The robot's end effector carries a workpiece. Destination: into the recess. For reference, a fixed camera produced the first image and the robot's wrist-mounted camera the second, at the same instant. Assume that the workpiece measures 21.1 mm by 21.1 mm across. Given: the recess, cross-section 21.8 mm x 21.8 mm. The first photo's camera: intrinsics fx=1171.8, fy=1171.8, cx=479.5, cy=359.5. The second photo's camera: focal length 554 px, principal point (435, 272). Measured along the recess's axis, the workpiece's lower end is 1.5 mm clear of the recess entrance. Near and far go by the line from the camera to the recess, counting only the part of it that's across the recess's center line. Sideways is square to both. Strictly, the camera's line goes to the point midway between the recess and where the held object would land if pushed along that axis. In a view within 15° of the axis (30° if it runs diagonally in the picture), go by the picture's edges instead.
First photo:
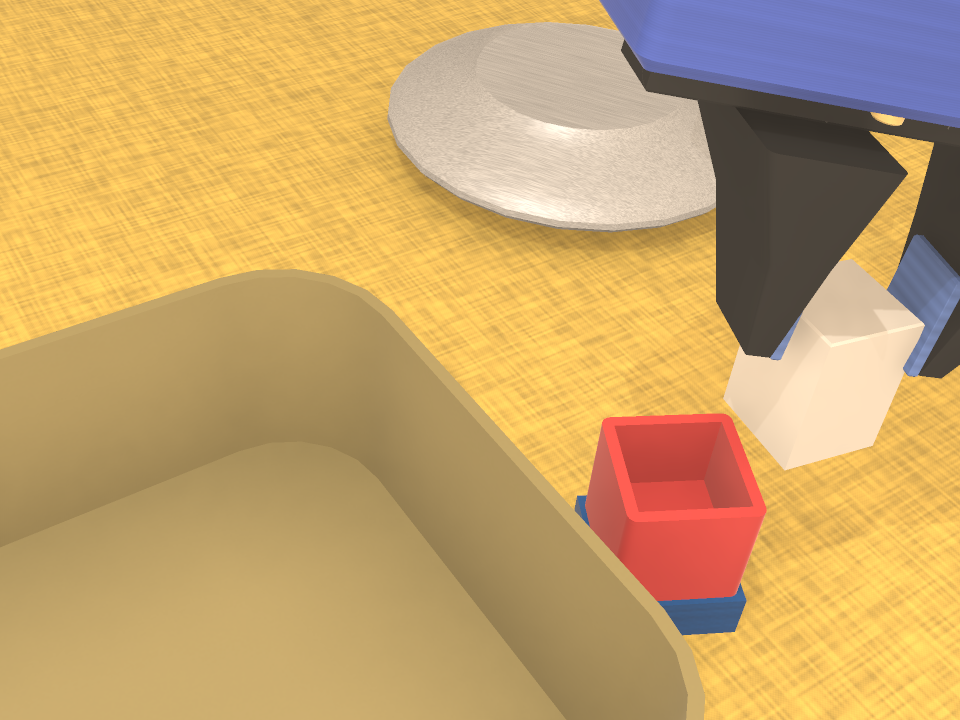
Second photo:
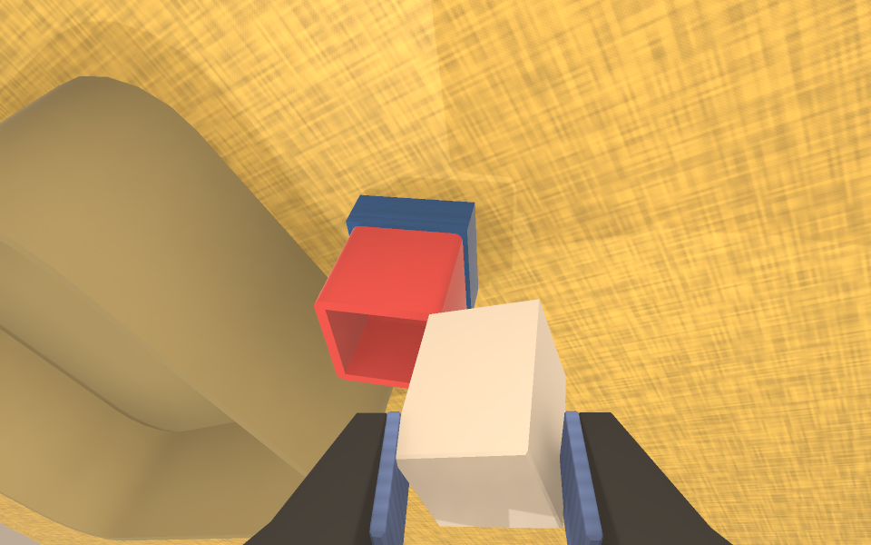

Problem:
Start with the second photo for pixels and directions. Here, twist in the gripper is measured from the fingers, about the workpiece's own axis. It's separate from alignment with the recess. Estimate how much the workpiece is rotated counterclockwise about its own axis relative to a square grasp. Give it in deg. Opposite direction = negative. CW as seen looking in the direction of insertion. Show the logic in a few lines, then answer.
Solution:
Across its leading end, its midline runs from (450, 349) to (551, 338)
Square in the fingers, that would run from (447, 339) to (552, 349)
So it's rolled about 17° counterclockwise
=> 17
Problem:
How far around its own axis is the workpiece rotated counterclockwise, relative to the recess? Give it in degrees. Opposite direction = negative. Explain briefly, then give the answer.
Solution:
Across its leading end, its midline runs from (450, 349) to (551, 338)
Matched to the recess, that would run from (447, 339) to (552, 349)
So it's rolled about 17° counterclockwise
=> 17
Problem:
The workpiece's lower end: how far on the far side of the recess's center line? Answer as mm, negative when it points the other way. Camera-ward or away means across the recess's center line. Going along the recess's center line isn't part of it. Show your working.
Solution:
The second photo: leading end at (499, 344), recess at (383, 349)
The first photo: leading end at (796, 423), recess at (681, 464)
Let g be the gap along the axis, d the offset away from the second photo's camera, and s the offset to the right in the second photo
s ≈ 22.4 mm
In the second photo it looks -8.4 mm out along the axis: 0.81 g + 0.58 d - 0.07 s = -8.4
In the first photo it looks 14.1 mm out along the axis: 0.7 g - 0.7 d + 0.14 s = 14.1
Solving: g = 1.6 mm, d = -14.0 mm
=> -14.0
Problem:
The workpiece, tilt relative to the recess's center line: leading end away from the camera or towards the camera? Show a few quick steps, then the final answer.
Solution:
Leading end at (499, 344)
30 mm back along its center line: (478, 490)
If it were straight, that would be at (472, 493)
The difference has a component of 4.6 px towards the camera
At about 2.98 px/mm, that's 4.6 / 2.98 = 1.5 mm
Its rear end leans asin(1.5 / 30) = 3° that way, so its leading end points away from the camera
=> Away
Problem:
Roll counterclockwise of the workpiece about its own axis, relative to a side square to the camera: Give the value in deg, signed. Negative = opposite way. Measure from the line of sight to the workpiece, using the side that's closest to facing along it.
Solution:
22
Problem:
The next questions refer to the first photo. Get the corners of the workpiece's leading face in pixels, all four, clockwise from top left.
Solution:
(725, 401), (807, 381), (868, 446), (784, 469)
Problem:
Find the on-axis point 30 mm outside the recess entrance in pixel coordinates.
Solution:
(715, 348)
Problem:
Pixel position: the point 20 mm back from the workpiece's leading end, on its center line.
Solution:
(825, 345)
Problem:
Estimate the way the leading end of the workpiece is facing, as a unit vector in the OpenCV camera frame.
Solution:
[-0.10, 0.76, 0.64]
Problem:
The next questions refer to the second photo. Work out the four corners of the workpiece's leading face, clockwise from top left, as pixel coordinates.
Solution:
(432, 314), (537, 299), (563, 373), (466, 382)
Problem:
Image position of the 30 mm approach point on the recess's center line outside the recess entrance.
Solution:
(335, 481)
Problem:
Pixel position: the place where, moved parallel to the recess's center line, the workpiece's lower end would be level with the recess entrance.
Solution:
(500, 338)
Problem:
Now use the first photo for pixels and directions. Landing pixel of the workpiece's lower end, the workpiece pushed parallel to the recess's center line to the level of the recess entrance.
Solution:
(794, 428)
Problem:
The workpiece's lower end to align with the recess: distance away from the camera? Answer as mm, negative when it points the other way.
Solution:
-19.3
